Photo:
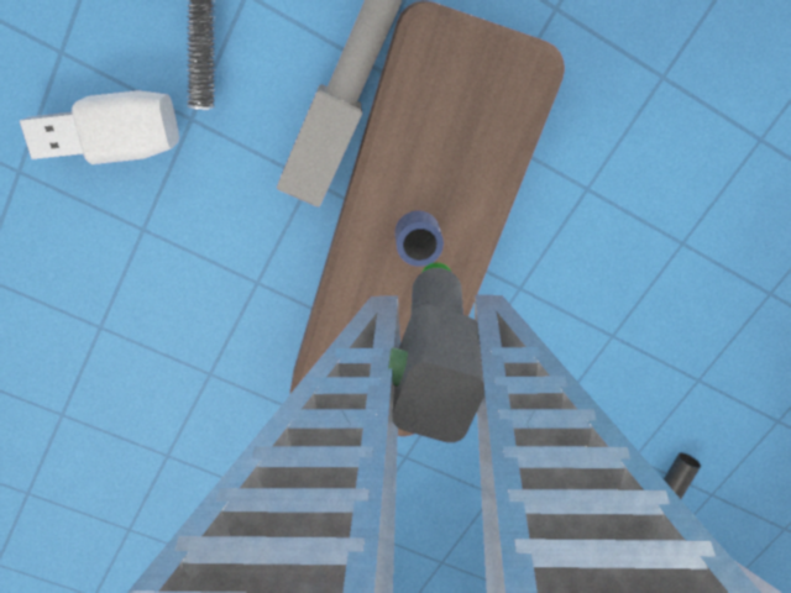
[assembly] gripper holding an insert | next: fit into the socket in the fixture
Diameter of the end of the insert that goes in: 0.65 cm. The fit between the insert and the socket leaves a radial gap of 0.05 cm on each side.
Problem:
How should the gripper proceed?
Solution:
Swing the insert's tail end 6° right, pivoting on its tip. Move the insert 2 mm left and 4 mm towards the camera. Then guide it straight in.
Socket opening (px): (420, 244)
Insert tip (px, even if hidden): (436, 272)
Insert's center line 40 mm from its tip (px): (437, 385)
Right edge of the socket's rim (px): (436, 240)
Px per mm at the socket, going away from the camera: 4.4
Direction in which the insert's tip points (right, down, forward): [0.05, -0.47, 0.88]
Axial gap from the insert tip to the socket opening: 8 mm
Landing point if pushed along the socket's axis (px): (433, 259)
